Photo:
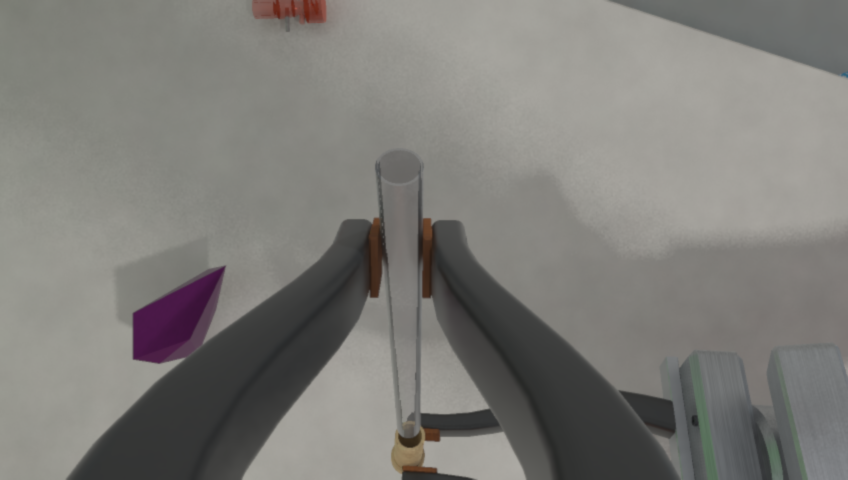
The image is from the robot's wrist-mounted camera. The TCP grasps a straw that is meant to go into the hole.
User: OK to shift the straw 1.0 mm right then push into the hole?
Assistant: No. Tilt the straw's back end 2° right, pivoting on its tip. Then make that move, and push it straight in.
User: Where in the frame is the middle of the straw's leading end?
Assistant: (408, 426)
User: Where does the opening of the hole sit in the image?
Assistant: (410, 435)
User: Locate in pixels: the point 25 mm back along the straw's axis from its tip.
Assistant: (407, 406)
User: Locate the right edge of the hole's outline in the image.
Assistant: (422, 437)
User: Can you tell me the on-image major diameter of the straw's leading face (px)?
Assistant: 23
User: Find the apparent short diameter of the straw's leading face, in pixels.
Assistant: 23
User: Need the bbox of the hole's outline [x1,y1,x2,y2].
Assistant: [397, 423, 422, 448]
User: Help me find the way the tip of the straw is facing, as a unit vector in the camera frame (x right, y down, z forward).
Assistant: [-0.01, 0.55, 0.84]
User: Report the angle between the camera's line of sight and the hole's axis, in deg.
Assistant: 16
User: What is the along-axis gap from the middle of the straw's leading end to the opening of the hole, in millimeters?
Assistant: 14.8
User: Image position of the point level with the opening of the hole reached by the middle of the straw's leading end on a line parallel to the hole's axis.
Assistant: (407, 436)
